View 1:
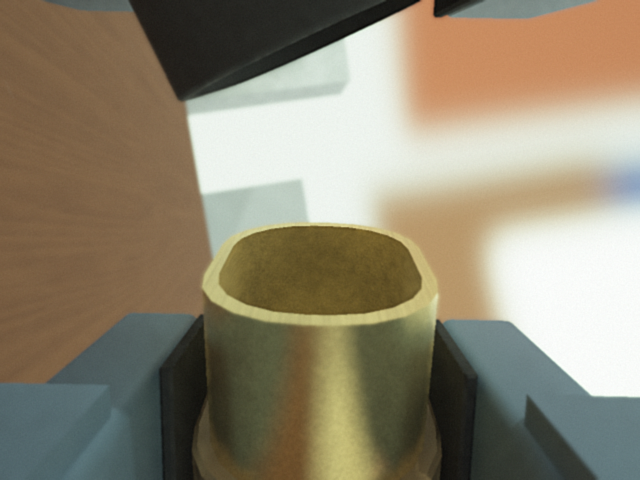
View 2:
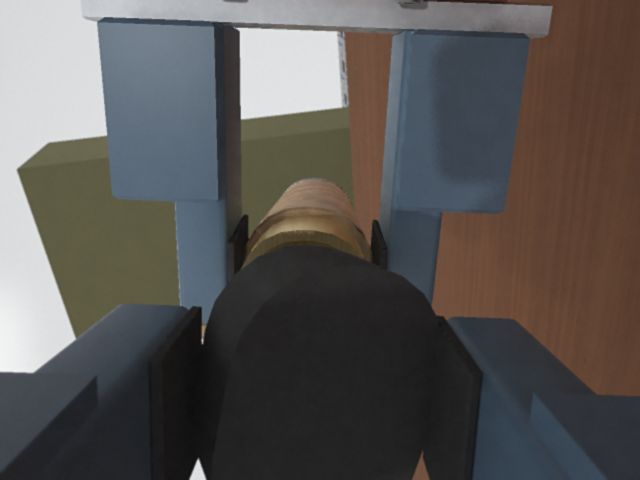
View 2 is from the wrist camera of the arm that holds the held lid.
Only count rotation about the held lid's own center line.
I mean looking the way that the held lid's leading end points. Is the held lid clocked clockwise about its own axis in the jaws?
Yes
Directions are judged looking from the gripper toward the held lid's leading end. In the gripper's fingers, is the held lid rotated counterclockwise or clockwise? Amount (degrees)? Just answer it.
Clockwise, 10°
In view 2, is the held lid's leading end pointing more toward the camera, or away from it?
Away
